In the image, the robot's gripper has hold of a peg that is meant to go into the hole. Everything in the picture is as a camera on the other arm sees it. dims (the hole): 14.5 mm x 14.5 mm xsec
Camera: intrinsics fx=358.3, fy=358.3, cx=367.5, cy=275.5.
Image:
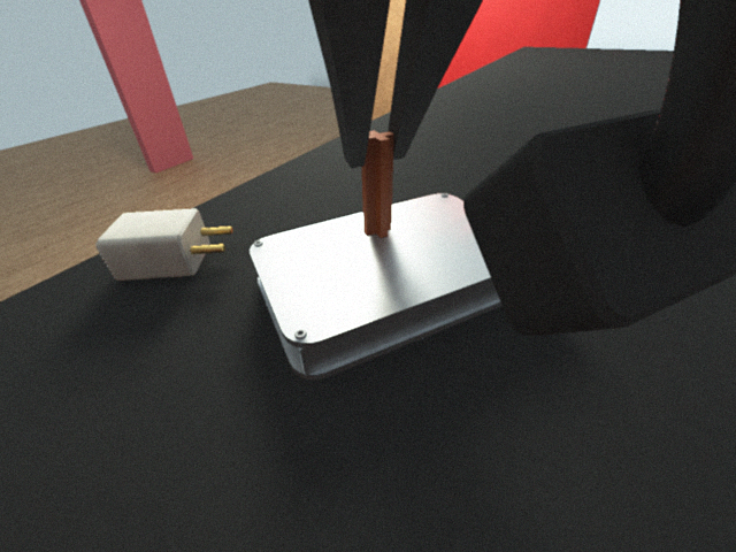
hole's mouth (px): (377, 231)
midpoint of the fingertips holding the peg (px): (374, 159)
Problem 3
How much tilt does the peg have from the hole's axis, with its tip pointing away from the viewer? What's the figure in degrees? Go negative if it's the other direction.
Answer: 0
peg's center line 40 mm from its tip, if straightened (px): (376, 153)
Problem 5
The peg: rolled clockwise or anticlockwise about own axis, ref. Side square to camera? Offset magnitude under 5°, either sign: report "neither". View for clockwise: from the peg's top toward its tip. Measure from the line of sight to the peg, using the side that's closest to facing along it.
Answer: anticlockwise
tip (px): (377, 230)
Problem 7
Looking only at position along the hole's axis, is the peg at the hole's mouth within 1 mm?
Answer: yes
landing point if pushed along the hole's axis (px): (377, 231)
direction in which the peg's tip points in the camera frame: [0.02, 0.79, 0.61]
